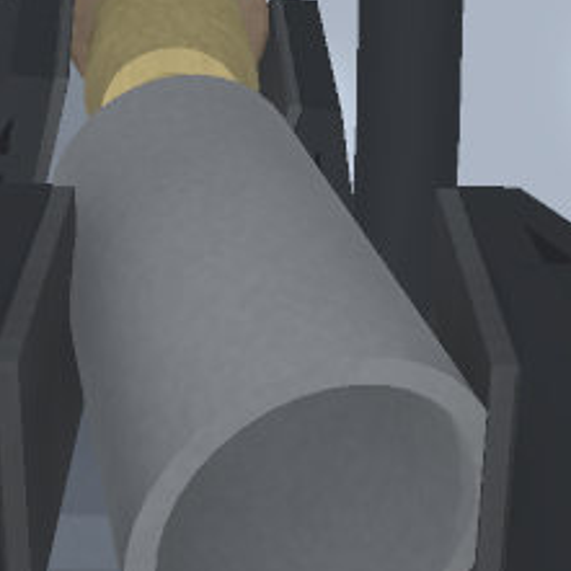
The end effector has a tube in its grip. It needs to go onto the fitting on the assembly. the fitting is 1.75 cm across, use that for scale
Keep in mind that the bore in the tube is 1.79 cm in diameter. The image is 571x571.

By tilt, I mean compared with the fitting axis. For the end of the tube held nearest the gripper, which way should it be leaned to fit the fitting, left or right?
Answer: left

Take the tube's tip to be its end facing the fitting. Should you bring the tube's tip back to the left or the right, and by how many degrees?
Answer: The right, 11°

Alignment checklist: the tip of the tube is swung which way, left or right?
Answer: left
